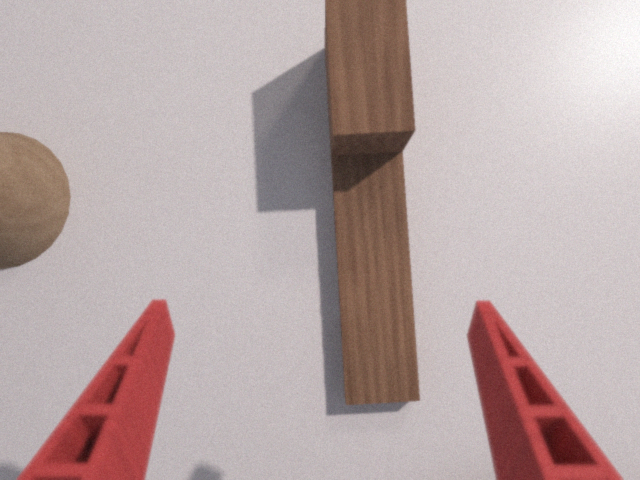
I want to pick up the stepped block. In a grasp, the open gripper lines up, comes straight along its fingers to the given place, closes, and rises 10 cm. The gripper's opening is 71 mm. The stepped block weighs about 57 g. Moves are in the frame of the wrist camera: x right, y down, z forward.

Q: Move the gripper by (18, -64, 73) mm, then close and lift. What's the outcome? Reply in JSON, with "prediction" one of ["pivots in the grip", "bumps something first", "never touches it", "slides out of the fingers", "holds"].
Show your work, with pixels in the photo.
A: Open fingertips: (272, 115) and (464, 116)
Their height above the table: 37 mm
Way in: clear.
The fingers overlap it by 9 mm from their tips.
Width at the pads: 29 mm
Once gripped, the pads press on it head-on.
Weight: about 57 g
Center of mass: (368, 150)
The pads can hold that.
Answer: {"prediction": "holds"}
